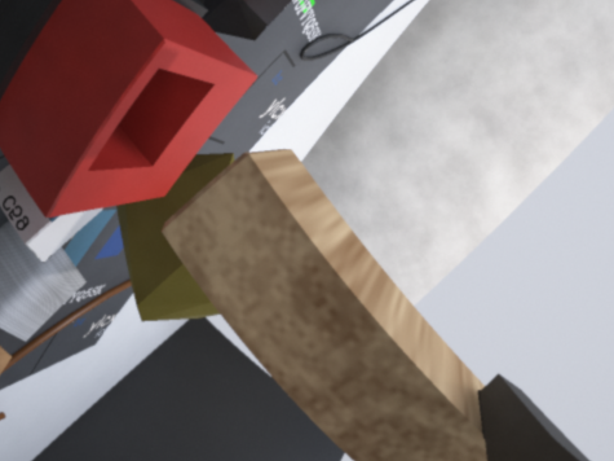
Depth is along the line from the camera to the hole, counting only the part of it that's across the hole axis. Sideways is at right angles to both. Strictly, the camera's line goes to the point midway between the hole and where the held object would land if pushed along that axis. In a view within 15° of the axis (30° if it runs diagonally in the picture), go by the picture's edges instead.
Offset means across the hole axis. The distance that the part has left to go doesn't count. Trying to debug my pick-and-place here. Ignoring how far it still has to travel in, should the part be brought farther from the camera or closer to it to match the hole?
Farther
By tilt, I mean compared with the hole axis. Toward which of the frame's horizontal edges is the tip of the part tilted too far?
Toward the top edge
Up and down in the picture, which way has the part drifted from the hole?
Up
